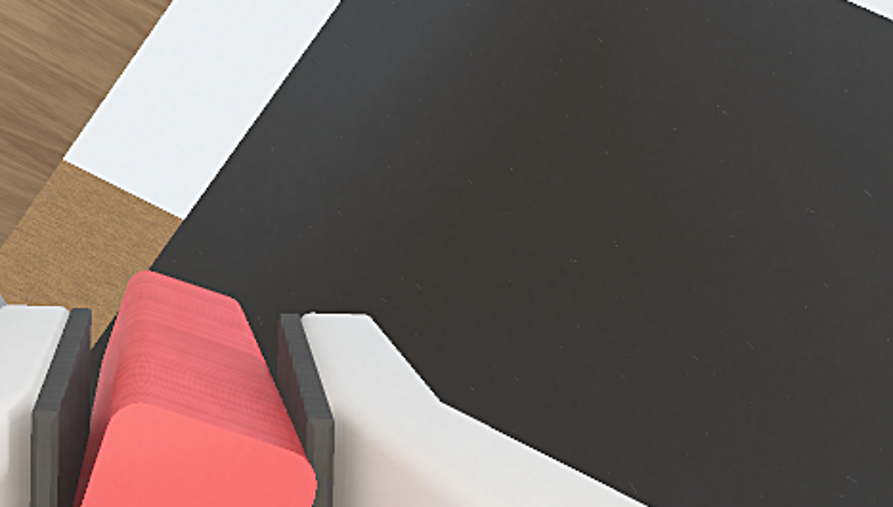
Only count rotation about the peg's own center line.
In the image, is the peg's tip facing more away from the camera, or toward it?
Away

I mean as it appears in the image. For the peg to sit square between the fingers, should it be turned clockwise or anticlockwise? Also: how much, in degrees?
17° anticlockwise

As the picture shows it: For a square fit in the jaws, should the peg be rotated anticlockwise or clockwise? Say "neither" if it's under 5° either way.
Anticlockwise

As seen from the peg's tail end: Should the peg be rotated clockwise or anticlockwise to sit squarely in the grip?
Anticlockwise
